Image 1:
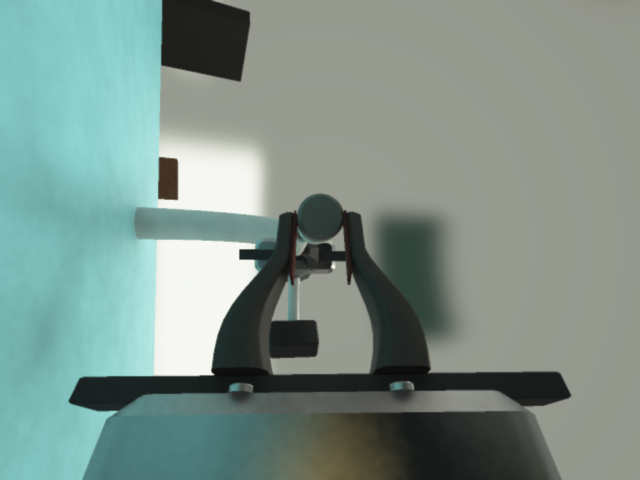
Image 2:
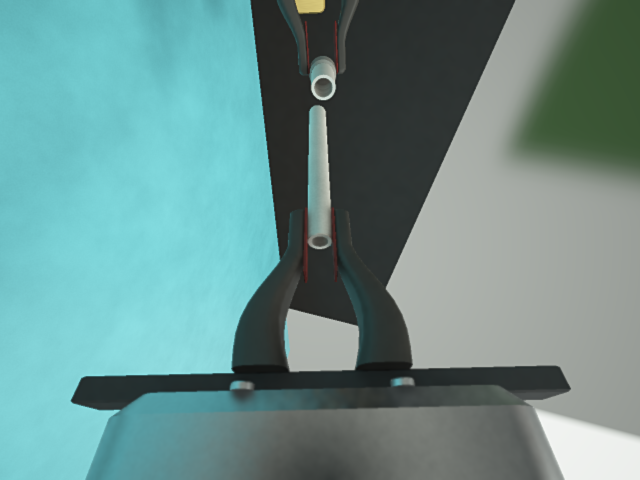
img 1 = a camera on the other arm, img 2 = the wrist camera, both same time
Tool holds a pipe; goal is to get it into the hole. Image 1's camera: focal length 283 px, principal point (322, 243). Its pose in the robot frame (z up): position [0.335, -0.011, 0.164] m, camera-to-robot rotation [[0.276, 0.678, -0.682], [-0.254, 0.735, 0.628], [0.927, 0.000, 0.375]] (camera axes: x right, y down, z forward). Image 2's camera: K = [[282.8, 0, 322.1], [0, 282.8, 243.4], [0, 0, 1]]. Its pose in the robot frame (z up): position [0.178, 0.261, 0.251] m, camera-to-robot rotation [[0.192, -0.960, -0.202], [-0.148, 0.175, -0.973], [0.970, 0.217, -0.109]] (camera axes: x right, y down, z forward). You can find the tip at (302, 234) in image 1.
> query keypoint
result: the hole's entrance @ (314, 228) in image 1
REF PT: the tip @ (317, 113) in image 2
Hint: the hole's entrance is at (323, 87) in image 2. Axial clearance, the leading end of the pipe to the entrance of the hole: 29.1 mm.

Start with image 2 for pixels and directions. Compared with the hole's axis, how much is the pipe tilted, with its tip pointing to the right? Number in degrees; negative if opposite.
0
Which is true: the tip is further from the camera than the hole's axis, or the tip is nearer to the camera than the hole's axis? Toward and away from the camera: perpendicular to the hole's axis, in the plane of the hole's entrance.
further
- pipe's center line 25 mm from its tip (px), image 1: (300, 240)
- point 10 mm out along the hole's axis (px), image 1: (312, 232)
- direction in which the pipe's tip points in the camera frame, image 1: [0.12, -0.12, -0.99]
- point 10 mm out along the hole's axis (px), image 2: (323, 95)
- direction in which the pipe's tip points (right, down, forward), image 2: [-0.02, -0.78, 0.62]
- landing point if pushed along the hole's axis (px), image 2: (317, 90)
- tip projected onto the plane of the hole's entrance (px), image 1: (306, 224)
